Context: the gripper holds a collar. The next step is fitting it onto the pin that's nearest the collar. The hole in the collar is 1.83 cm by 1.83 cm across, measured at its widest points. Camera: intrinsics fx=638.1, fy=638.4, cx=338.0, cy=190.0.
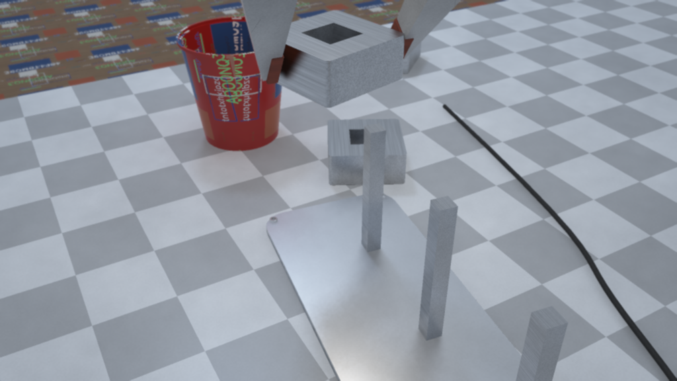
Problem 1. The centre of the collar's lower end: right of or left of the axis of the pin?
left
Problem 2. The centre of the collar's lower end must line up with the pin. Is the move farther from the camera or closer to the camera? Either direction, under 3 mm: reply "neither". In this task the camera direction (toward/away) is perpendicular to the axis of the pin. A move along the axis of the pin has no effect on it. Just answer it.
closer
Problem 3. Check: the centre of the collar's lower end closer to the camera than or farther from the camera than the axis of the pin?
farther
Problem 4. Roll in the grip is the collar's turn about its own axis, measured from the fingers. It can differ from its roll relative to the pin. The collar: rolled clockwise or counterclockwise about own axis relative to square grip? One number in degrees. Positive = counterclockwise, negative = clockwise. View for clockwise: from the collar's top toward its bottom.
+21
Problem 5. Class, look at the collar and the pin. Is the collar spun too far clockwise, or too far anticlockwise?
anticlockwise
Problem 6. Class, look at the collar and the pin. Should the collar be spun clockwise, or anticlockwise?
clockwise
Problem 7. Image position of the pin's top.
[375, 128]
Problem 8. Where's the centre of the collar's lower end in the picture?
[332, 77]
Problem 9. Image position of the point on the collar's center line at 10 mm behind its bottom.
[332, 55]
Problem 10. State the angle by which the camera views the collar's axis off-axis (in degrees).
66
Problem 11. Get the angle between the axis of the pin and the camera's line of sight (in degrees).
62
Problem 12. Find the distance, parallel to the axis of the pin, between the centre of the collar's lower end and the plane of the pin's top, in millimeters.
19.5 mm
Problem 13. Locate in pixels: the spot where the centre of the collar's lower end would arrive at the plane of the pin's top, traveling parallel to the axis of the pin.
[332, 117]
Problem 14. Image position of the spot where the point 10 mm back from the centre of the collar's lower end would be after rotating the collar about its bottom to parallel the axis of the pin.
[332, 55]
